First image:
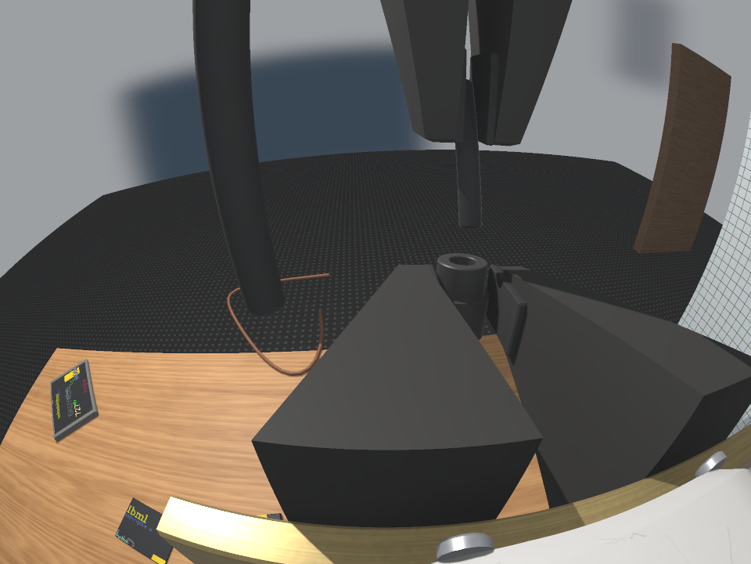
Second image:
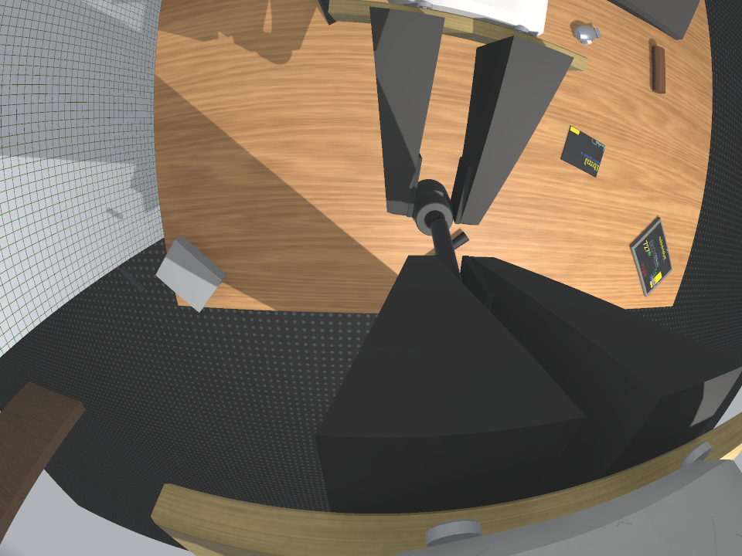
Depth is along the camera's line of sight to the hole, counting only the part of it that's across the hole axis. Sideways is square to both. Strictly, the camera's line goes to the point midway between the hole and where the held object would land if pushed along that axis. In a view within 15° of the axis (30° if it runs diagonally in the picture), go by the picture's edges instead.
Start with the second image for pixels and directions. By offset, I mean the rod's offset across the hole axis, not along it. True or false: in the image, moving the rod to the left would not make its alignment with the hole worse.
True
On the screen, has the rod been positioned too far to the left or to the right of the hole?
It has been positioned too far to the right.
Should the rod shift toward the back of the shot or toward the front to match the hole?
Toward the back
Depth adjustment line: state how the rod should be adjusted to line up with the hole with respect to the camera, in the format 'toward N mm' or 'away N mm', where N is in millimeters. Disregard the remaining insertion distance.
away 3.2 mm
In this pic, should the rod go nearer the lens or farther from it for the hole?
Farther
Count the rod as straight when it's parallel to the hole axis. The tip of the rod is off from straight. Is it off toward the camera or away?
toward
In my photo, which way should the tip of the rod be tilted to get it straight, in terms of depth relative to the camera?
Away from the camera
